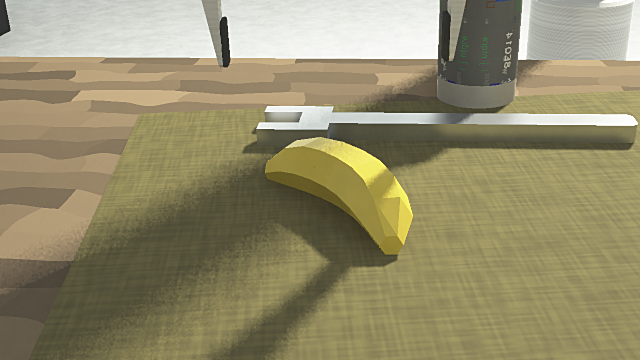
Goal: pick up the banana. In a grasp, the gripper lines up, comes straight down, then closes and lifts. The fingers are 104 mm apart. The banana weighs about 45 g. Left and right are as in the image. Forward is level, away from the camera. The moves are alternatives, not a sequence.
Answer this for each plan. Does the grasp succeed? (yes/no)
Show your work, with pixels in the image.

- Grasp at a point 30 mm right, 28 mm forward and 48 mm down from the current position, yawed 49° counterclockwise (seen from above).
Open fingertips: (330, 160) and (444, 104)
Their height above the table: 17 mm
Way in: a finger hits the banana at (336, 148).
Answer: no

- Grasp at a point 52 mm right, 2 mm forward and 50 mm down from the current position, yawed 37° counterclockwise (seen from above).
Open fingertips: (359, 178) and (506, 127)
Their height above the table: 16 mm
Way in: a finger hits the banana at (349, 156).
Answer: no

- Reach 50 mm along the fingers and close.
Open fingertips: (237, 158) and (439, 153)
Their height above the table: 15 mm
Way in: clear.
The fingers overlap it by 10 mm from their tips.
They meet a corner or a slope.
That's too steep for friction to hold.
Answer: no

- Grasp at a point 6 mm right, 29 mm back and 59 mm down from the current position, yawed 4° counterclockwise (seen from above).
Open fingertips: (245, 201) and (458, 189)
Their height above the table: 7 mm
Way in: clear.
The fingers overlap it by 19 mm from their tips.
Width at the pads: 38 mm
Once gripped, the pads press on it about 5° from head-on.
Weight: about 45 g
Center of mass: (344, 182), 6 mm horizontally from the middle of where it's gripped
The pads can hold that.
Answer: yes

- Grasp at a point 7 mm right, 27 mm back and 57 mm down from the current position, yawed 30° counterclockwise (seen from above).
Open fingertips: (256, 217) and (438, 167)
Their height above the table: 8 mm
Way in: clear.
The fingers overlap it by 18 mm from their tips.
Width at the pads: 30 mm
Once gripped, the pads press on it about 5° from head-on.
Weight: about 45 g
Center of mass: (344, 182), 4 mm horizontally from the middle of where it's gripped
The pads can hold that.
Answer: yes

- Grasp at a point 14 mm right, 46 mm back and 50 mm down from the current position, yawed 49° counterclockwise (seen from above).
Open fingertips: (293, 237) and (434, 159)
Their height above the table: 15 mm
Way in: clear.
The fingers overlap it by 11 mm from their tips.
They meet a corner or a slope.
That's too steep for friction to hold.
Answer: no
